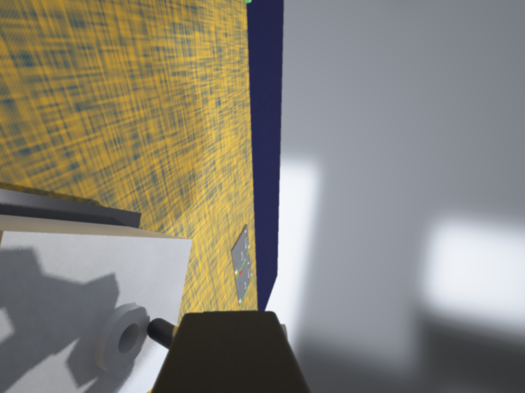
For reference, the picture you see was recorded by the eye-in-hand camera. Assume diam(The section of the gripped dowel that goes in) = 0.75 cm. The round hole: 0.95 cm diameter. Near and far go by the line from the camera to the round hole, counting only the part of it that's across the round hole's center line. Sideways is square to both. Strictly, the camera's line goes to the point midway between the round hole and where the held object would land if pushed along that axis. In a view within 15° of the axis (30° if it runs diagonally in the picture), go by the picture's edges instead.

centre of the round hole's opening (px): (129, 338)
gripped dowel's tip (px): (150, 324)
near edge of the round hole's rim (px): (121, 335)
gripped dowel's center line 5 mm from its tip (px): (160, 330)
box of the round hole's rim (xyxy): [118, 323, 139, 353]
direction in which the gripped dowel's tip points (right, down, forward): [-0.87, -0.25, 0.43]
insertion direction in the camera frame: [-0.92, -0.14, 0.36]
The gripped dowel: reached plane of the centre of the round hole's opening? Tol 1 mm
yes
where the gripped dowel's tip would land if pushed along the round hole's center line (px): (149, 324)
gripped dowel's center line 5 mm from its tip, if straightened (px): (161, 328)
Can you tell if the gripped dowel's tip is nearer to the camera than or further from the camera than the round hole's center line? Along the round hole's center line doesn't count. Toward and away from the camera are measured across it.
further
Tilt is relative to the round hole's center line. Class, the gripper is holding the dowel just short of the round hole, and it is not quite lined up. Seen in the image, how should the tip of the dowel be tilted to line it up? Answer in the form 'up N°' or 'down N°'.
down 8°
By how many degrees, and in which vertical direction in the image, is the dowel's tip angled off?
8° up
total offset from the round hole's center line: 10.2 mm
